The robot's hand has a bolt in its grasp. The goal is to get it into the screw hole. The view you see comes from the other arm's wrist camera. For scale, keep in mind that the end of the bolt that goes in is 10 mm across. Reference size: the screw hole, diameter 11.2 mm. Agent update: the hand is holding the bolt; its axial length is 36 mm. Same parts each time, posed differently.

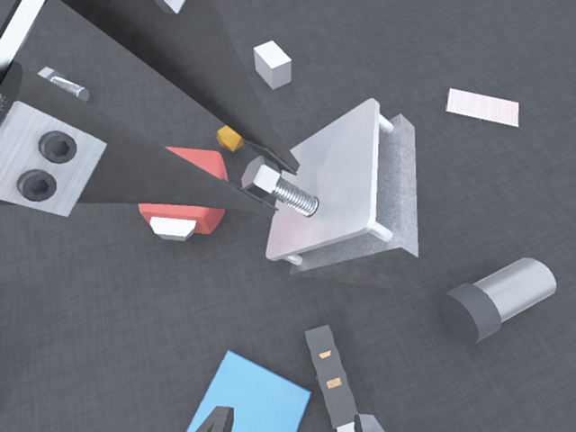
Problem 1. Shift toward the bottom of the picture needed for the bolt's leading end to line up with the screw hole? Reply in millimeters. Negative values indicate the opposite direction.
0.0
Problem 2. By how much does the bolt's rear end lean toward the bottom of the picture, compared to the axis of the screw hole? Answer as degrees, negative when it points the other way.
0
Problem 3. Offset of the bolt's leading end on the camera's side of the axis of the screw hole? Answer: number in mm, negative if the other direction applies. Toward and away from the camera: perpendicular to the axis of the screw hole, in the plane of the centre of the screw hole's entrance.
0.0
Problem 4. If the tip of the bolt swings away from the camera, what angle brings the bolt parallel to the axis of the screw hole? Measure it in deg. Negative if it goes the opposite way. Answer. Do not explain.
0
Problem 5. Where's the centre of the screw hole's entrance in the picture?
(311, 207)
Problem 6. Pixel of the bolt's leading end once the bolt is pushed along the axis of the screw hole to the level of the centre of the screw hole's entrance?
(311, 207)
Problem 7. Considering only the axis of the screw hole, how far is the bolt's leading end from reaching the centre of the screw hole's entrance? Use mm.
0.2 mm

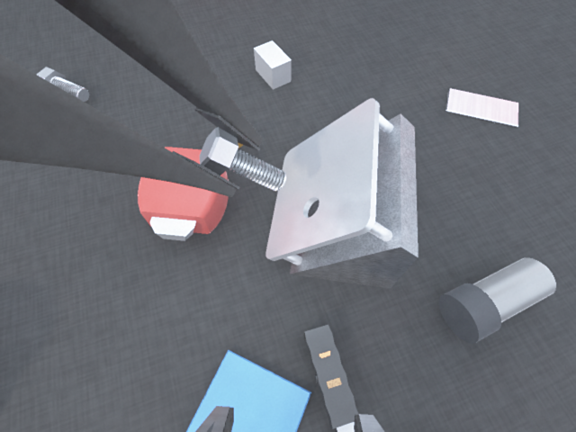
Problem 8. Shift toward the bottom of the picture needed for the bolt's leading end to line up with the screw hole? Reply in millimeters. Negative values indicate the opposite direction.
2.9
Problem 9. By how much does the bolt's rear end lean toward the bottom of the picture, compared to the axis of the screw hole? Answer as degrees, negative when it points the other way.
5
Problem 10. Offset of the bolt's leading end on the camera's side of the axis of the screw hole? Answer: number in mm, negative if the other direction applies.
1.6
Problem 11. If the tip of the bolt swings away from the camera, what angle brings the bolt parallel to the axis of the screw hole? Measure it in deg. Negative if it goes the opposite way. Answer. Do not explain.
0
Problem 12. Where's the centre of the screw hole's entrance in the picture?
(311, 207)
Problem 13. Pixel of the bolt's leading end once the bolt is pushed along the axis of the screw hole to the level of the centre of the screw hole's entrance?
(315, 202)
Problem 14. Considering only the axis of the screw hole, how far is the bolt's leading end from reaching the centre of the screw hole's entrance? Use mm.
22.1 mm

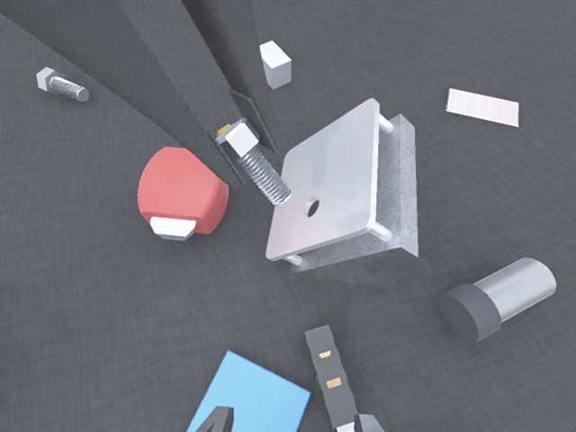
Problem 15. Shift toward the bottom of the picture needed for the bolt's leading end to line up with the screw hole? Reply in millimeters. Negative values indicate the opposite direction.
-3.0
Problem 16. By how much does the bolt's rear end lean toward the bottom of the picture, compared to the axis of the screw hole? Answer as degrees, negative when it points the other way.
-20
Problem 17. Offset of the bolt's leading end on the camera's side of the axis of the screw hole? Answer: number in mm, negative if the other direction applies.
11.4
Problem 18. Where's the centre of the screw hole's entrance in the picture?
(311, 207)
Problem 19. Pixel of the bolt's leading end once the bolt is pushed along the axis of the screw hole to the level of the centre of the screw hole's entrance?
(319, 219)
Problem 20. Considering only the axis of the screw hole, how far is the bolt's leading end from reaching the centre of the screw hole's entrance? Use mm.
21.9 mm

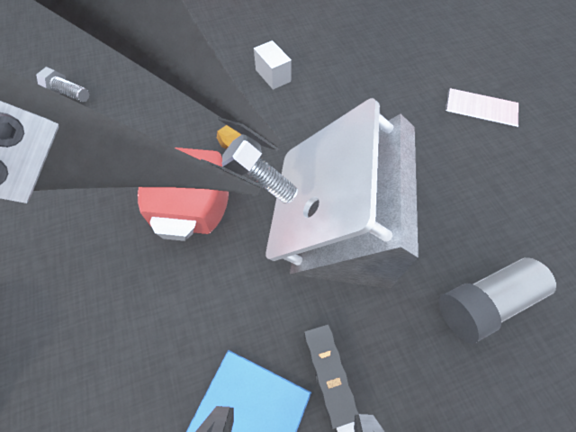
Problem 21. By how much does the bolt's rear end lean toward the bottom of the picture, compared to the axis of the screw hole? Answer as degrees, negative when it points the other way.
-8
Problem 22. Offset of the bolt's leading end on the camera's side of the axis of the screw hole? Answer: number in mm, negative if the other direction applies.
-2.5
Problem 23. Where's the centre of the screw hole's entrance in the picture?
(311, 207)
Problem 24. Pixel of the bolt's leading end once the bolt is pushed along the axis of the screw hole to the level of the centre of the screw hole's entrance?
(308, 206)
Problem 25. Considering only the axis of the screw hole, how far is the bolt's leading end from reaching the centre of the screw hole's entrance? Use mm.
11.6 mm

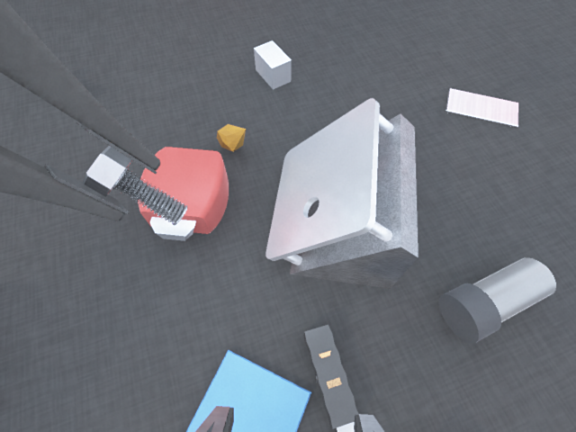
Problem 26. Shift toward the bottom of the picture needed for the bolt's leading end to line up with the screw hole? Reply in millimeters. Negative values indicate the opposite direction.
-29.4
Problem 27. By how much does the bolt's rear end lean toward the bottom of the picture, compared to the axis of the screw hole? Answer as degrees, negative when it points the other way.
-7
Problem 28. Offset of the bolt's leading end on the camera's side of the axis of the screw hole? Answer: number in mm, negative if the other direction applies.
-0.6
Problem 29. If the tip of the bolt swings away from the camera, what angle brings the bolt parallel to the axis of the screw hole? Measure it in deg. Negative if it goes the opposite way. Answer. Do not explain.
7
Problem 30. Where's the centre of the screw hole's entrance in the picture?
(311, 207)
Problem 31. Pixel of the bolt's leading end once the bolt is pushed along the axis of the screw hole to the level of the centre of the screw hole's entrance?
(282, 261)
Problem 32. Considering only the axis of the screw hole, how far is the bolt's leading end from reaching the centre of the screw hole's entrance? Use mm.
53.4 mm

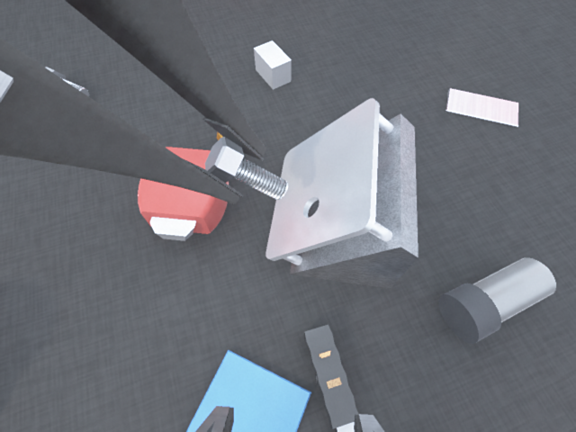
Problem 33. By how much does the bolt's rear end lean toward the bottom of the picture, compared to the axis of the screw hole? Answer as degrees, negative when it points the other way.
3
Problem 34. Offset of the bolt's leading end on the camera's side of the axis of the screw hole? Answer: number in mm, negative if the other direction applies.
-1.4
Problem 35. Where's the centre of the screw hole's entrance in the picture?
(311, 207)
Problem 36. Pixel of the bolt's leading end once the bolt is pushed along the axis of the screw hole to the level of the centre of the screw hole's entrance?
(309, 206)
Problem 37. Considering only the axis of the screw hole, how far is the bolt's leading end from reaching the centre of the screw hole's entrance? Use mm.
17.6 mm
